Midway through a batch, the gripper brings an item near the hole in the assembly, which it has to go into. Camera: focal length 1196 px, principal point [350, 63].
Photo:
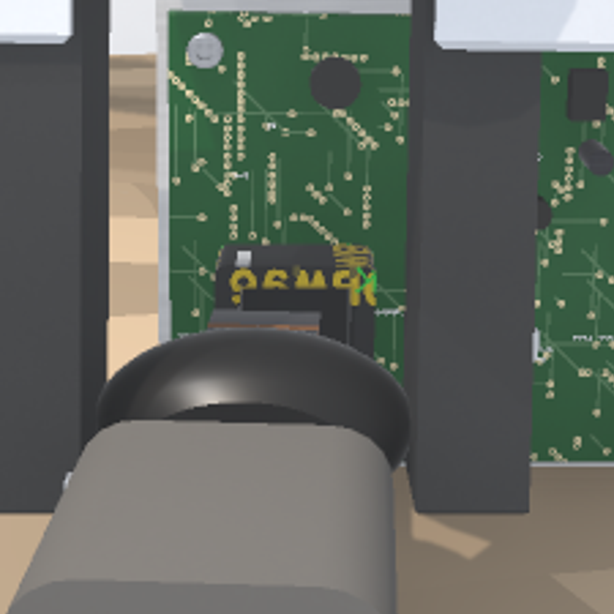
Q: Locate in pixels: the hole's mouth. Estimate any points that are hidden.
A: [294, 341]
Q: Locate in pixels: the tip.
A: [266, 358]
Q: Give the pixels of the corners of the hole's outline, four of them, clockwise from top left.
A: [239, 289], [350, 290], [348, 393], [238, 393]
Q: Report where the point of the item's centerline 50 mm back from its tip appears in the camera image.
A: [221, 582]
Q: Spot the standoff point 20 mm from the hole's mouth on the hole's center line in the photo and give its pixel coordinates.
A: [292, 406]
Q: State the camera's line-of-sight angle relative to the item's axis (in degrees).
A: 25 deg
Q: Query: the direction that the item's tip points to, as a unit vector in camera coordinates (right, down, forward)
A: [0.02, -0.19, 0.98]
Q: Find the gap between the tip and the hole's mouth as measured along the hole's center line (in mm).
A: 10 mm
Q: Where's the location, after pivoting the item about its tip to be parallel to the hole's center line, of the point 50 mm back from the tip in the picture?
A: [249, 583]
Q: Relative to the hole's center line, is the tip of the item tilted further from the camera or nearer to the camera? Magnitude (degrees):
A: 0 deg
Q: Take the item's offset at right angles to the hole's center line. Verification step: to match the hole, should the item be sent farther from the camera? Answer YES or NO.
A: YES
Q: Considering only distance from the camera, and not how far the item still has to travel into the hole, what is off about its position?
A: It is too close to the camera
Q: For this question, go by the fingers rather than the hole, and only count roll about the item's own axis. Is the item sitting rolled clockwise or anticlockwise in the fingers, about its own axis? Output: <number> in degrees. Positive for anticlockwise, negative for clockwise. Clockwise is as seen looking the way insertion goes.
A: 0
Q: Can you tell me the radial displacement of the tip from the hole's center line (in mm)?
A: 4 mm
